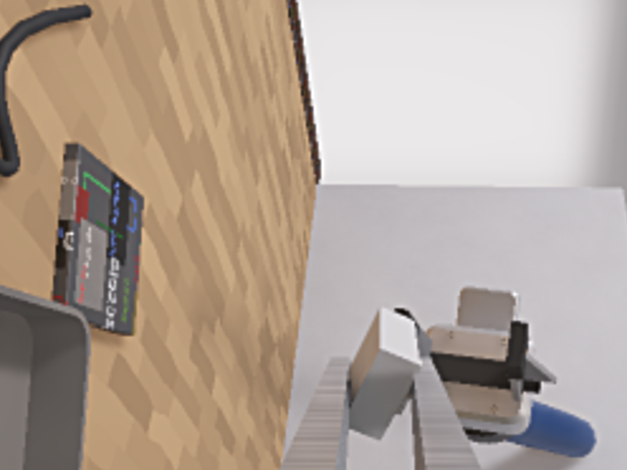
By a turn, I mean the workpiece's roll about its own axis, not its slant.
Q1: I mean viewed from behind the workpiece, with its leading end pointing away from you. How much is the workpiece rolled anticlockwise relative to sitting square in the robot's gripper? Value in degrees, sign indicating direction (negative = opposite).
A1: -25

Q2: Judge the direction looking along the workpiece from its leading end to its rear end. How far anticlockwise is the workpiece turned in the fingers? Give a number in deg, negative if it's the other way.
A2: 25

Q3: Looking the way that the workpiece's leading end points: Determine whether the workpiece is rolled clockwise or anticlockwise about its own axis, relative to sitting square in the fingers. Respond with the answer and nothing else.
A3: Clockwise
